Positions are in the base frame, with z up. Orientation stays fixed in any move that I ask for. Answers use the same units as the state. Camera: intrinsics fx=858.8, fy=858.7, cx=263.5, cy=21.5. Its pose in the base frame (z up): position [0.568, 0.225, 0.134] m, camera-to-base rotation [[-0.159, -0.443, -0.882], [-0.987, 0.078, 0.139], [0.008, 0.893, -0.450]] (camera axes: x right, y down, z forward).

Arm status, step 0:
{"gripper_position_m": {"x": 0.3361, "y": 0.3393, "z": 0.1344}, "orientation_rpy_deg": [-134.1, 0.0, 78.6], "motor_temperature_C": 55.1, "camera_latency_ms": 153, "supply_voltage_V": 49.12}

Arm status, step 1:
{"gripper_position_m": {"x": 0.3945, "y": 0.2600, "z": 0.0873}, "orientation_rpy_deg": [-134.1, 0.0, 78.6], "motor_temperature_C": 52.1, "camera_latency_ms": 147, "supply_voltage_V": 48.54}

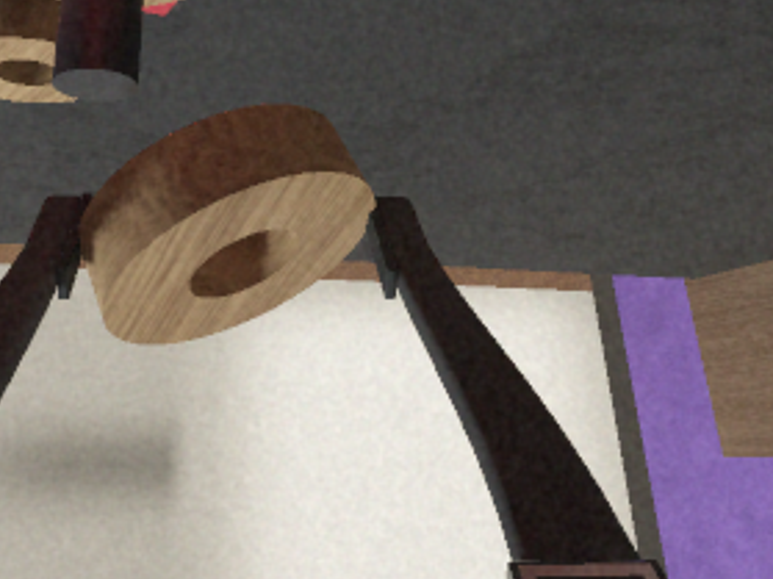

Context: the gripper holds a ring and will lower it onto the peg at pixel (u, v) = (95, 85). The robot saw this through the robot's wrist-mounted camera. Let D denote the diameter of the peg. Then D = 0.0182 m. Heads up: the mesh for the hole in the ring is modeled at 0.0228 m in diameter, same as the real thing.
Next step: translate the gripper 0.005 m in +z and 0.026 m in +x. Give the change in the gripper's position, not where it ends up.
{"x": 0.0260, "y": 0.0000, "z": 0.0050}
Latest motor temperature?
52.1 C
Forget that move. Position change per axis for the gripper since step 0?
{"x": 0.0584, "y": -0.0793, "z": -0.0471}
